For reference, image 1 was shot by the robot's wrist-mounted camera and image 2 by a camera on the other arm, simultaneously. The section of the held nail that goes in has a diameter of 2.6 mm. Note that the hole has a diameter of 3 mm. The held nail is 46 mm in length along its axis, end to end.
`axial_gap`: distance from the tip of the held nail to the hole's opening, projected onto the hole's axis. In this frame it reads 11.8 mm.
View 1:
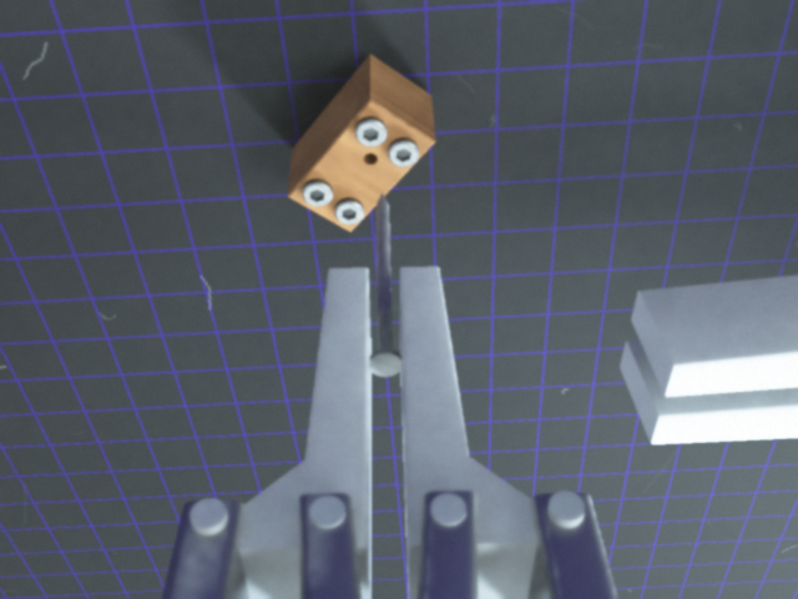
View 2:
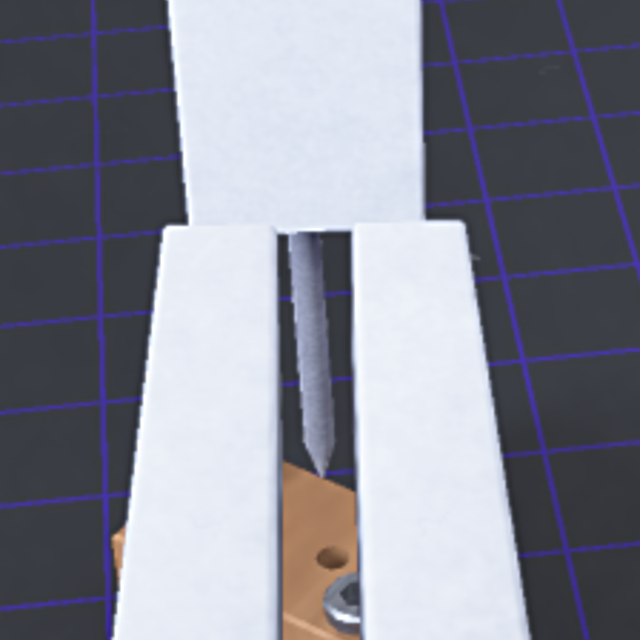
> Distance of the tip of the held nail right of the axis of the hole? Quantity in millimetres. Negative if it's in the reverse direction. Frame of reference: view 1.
2.3
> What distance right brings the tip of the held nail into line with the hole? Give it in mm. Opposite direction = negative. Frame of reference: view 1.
-2.3
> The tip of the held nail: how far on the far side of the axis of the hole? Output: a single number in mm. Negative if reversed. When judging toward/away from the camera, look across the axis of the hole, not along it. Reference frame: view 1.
0.3
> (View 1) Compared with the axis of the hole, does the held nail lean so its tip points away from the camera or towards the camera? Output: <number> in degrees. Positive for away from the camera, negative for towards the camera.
0
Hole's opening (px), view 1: [370, 159]
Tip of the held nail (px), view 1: [382, 194]
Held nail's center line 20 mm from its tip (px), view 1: [383, 259]
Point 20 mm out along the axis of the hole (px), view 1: [370, 219]
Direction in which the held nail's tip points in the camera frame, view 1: [-0.03, -0.69, 0.72]
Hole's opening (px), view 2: [333, 557]
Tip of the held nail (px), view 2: [322, 475]
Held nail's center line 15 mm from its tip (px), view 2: [312, 339]
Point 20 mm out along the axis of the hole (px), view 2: [319, 384]
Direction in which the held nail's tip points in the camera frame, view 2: [0.05, 0.79, 0.61]
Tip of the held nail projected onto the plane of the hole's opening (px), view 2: [330, 575]
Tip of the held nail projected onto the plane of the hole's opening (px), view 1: [381, 160]
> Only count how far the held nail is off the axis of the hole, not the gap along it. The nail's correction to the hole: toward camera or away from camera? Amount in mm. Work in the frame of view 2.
Away from camera, 2.3 mm.
